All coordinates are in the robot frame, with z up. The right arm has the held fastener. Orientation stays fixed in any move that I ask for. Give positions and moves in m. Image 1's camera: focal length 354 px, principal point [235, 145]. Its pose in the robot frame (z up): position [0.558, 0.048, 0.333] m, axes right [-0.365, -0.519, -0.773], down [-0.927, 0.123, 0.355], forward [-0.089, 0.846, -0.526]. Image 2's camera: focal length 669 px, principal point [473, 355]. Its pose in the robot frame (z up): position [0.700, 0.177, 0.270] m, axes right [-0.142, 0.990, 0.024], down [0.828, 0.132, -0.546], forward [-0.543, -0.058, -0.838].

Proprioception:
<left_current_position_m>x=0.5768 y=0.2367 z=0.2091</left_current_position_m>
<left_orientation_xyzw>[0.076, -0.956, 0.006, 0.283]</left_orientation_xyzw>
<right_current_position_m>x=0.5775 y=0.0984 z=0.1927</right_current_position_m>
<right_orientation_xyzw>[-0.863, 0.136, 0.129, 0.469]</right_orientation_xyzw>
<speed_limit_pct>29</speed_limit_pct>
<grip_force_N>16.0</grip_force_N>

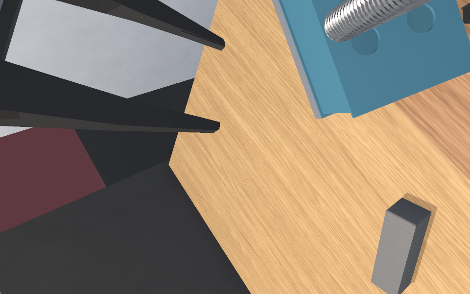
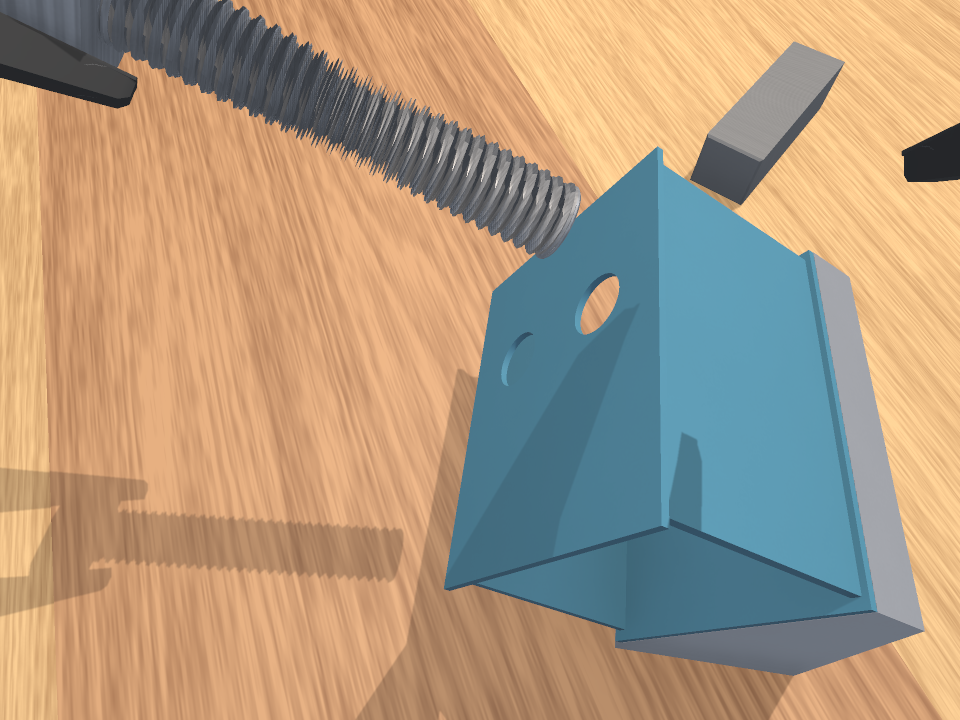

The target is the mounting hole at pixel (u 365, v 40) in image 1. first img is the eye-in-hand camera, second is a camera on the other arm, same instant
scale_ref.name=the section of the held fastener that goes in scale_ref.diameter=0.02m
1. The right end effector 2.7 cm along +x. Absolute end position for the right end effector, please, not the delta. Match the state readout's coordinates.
x=0.6045 y=0.0984 z=0.1927
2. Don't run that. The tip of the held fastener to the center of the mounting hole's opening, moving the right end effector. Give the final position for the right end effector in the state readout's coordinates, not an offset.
x=0.5659 y=0.1144 z=0.1494
